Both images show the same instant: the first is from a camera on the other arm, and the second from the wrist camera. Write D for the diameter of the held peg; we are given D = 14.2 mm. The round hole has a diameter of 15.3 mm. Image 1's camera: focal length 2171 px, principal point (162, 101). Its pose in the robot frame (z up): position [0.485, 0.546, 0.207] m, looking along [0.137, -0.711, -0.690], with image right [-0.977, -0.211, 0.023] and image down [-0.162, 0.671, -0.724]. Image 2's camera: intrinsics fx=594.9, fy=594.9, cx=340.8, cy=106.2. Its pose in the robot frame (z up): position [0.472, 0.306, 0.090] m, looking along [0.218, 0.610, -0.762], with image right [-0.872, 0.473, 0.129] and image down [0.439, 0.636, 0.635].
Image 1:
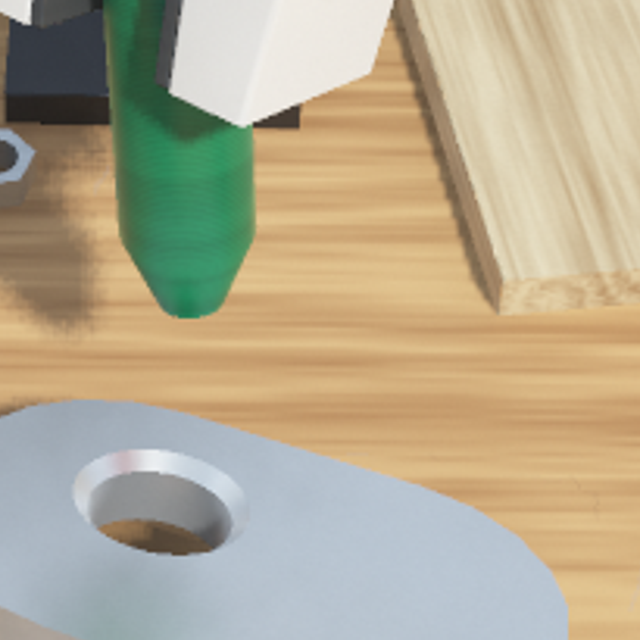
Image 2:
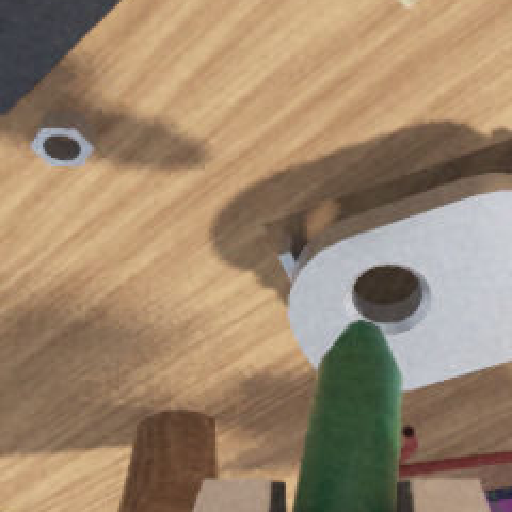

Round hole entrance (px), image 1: (161, 500)
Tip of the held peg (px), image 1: (191, 300)
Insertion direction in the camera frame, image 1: [-0.14, 0.90, 0.41]
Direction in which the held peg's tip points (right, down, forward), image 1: [0.05, 0.89, 0.45]
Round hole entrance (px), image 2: (387, 300)
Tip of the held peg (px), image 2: (363, 333)
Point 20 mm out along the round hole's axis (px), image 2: (395, 372)
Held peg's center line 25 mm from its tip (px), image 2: (348, 478)
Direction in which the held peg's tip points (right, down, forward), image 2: [0.12, -0.49, 0.86]
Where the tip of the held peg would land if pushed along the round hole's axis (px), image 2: (360, 270)
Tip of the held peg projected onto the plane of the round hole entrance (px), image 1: (165, 450)
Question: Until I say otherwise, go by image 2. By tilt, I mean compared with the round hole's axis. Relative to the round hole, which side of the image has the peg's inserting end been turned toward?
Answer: Right
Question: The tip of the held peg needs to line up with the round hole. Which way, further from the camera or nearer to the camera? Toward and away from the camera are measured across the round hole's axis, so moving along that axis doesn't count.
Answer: Further
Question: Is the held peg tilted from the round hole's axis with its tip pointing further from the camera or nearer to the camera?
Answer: Nearer
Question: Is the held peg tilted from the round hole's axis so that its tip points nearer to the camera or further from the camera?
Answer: Nearer
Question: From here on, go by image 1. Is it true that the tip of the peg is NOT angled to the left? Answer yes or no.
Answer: yes
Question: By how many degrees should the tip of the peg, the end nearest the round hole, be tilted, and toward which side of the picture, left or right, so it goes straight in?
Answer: 10.9° to the left
